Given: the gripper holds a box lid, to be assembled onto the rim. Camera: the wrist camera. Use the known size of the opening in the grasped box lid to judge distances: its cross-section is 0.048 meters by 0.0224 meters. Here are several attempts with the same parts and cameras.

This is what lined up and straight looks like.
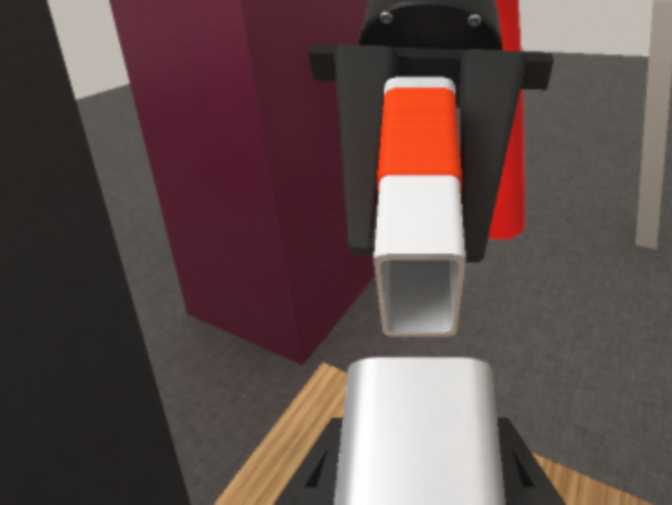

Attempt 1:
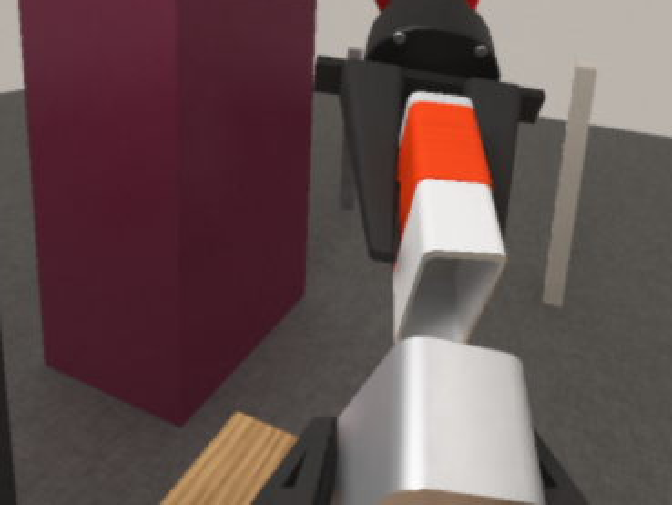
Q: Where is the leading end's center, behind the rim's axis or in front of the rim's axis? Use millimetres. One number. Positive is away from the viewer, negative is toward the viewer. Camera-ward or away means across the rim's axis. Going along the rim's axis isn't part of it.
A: -1.5

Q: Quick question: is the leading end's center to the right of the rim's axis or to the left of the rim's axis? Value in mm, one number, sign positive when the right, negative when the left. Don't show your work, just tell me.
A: -8.3

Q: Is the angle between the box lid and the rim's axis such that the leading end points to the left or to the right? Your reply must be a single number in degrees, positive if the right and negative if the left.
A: 4
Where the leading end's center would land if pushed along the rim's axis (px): (413, 304)

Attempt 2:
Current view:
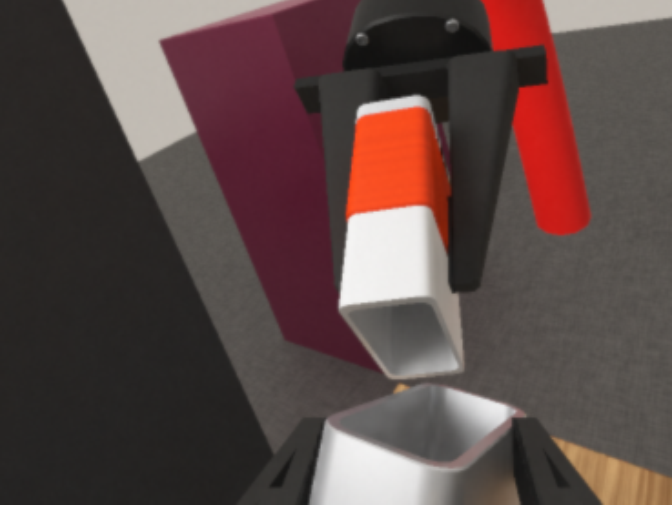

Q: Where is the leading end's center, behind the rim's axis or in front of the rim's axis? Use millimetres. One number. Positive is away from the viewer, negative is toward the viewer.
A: -0.8

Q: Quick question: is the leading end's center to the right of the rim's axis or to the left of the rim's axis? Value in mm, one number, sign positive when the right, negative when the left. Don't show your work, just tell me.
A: 6.3

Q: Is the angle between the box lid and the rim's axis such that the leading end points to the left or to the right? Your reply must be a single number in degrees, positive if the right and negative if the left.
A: 11
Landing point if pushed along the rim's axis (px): (435, 341)

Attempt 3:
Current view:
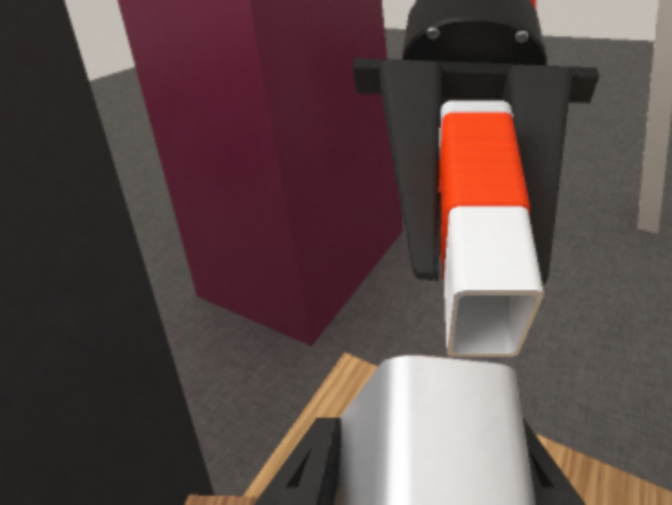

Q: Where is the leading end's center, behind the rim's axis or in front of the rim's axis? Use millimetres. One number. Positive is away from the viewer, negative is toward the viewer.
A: -10.0

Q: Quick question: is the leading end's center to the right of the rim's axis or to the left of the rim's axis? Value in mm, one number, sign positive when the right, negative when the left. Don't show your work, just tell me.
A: -18.4

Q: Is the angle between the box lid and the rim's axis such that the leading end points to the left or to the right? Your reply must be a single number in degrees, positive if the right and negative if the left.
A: -1
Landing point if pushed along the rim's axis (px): (416, 314)

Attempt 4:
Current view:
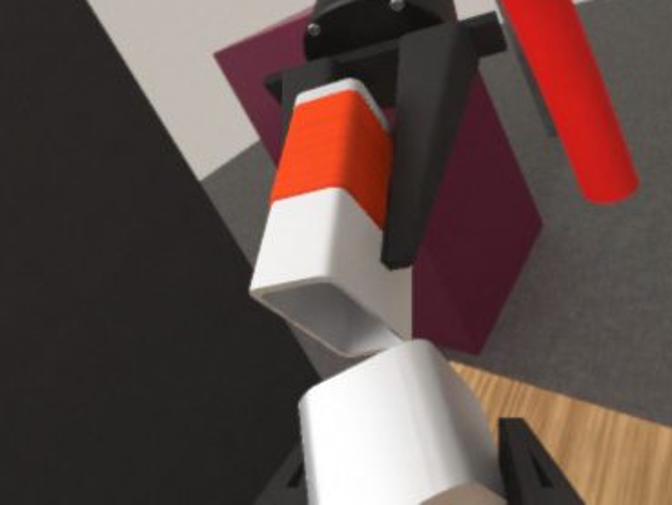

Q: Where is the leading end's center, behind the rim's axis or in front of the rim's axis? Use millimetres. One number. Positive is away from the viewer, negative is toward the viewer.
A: 1.9

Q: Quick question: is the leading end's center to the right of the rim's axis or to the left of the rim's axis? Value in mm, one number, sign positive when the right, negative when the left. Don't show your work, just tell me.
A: 15.6

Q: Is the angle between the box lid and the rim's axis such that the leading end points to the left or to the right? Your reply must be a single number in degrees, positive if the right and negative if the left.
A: -17
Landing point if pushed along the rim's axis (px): (403, 327)

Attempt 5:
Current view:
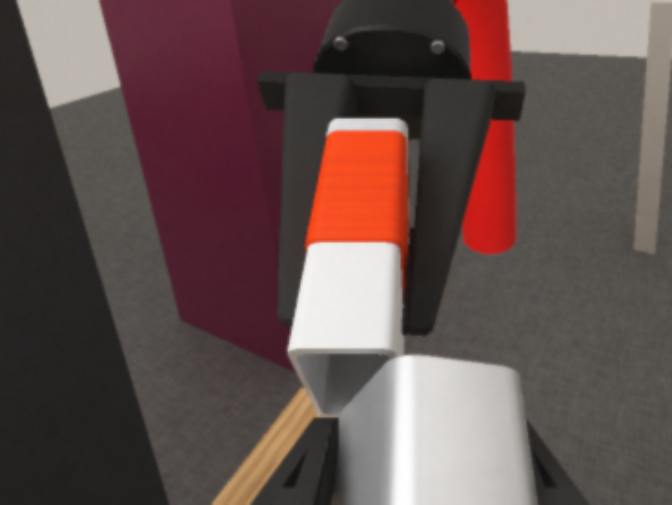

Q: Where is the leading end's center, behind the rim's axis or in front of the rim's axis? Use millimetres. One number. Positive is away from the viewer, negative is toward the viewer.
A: 1.1

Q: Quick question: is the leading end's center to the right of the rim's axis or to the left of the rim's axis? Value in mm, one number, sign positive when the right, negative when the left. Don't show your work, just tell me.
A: 14.0

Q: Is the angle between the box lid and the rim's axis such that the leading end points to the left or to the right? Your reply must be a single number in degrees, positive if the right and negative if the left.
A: 0
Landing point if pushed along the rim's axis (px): (416, 391)
